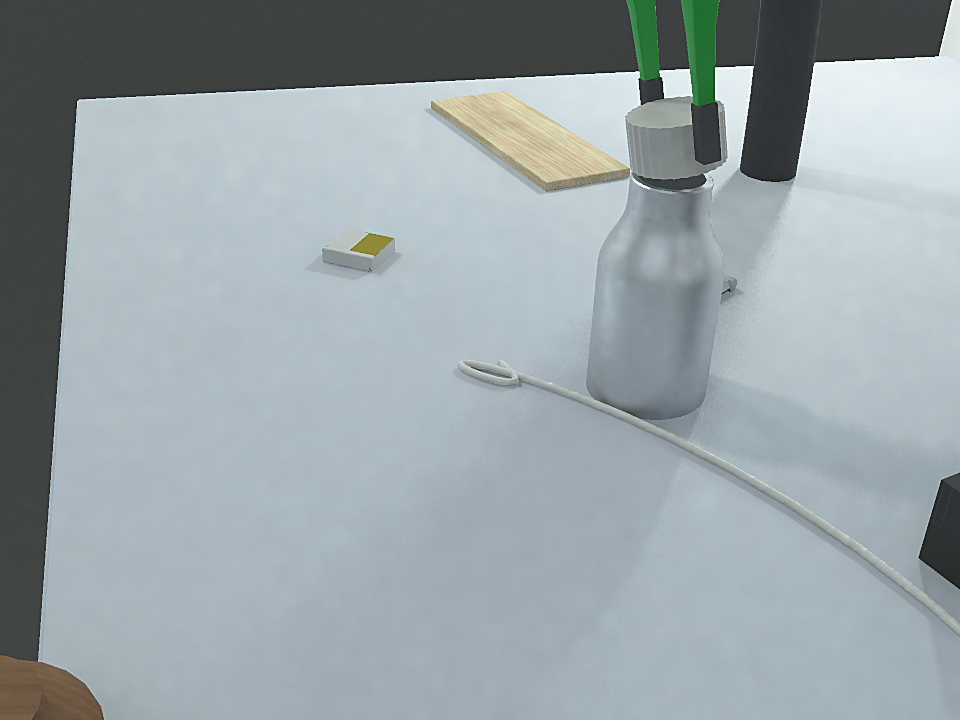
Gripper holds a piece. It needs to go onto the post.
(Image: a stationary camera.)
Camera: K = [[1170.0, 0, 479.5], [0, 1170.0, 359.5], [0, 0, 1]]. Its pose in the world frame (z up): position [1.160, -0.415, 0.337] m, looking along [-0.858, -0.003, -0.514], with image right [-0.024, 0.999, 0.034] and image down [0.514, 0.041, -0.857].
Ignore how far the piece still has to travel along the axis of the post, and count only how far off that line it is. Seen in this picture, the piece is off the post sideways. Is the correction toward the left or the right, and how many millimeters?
Toward the left, 2.2 mm

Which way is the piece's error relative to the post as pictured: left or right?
Right

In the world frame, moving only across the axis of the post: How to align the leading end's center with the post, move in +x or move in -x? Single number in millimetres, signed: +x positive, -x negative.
0.7

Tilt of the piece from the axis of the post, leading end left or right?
right

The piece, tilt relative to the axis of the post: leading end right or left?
right

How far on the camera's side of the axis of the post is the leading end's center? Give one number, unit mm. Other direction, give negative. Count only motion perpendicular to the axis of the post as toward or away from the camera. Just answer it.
-1.1

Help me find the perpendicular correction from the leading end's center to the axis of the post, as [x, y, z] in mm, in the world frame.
[0.7, -2.4, 0.0]

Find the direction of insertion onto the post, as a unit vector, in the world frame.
[0.00, 0.00, -1.00]

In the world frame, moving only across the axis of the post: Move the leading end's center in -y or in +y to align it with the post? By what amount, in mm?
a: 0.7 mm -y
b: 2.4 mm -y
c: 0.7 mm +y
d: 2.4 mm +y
b

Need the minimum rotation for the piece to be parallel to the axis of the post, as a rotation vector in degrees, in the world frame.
[-11, 2, 0]
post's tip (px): (672, 176)
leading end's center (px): (678, 161)
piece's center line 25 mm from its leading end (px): (674, 112)
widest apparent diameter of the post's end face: 80 px
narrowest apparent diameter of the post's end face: 29 px
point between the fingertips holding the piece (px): (680, 145)
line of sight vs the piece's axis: 70°
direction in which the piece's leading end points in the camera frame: [0.16, 0.87, 0.47]
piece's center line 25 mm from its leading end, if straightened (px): (684, 112)
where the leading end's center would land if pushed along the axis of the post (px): (676, 176)
